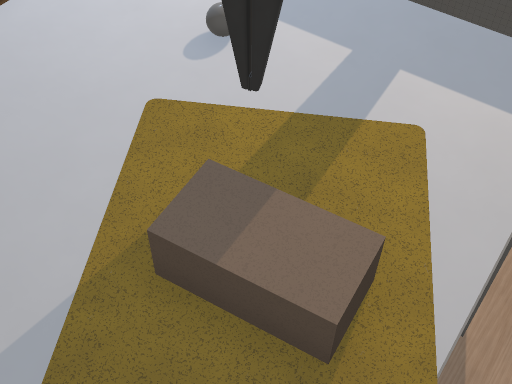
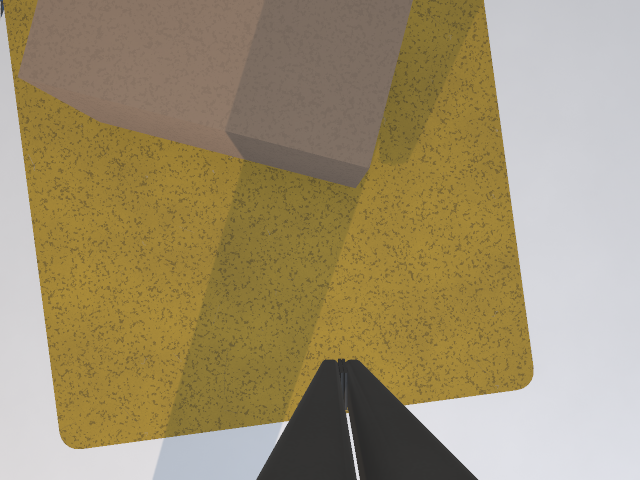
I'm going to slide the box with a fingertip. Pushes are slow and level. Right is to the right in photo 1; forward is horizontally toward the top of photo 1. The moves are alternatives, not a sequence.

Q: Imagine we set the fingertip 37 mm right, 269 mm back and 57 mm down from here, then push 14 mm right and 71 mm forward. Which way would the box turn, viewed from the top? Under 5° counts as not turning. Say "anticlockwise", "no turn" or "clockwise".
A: anticlockwise

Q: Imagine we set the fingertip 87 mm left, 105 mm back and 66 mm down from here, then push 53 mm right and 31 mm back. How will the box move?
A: It slides along with almost no turn.

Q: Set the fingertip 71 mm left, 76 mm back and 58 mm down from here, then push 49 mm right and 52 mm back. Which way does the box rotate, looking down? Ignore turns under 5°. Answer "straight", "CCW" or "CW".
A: straight

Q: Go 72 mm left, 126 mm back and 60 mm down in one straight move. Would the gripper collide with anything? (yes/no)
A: yes

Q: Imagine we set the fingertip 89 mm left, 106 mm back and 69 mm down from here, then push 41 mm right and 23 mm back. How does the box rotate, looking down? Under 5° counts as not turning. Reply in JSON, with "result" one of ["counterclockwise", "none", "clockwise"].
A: {"result": "none"}

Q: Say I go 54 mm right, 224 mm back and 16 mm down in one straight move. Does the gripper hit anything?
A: Yes.

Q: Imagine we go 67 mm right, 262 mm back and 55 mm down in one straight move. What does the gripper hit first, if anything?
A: The box

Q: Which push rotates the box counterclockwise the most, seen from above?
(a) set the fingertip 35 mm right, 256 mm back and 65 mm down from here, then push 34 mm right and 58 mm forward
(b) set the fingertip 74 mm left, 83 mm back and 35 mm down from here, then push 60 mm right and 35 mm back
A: (a)
